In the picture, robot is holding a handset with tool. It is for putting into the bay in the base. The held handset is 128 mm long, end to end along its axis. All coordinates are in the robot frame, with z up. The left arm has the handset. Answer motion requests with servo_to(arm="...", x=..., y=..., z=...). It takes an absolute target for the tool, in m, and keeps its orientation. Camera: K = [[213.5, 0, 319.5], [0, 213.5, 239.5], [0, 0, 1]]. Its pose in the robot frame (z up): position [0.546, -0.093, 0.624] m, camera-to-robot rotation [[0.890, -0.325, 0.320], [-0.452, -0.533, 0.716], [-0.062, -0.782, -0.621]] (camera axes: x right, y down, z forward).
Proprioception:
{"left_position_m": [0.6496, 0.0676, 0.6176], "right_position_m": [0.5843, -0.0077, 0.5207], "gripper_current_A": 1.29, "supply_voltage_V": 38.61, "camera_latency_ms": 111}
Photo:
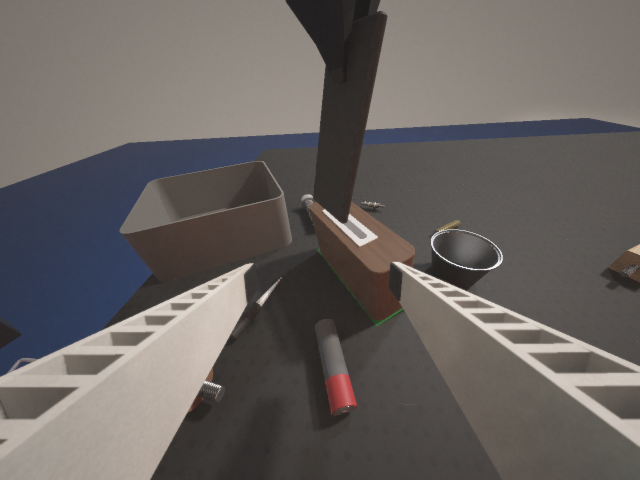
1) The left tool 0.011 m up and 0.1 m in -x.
servo_to(arm="left", x=0.5496, y=0.0676, z=0.6286)
